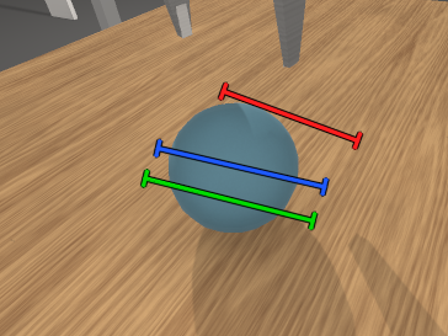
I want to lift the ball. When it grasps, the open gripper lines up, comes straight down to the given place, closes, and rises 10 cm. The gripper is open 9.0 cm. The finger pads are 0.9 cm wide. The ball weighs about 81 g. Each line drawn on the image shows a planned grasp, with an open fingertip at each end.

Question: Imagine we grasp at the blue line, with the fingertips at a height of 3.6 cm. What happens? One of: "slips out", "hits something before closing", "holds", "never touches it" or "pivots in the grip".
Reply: holds
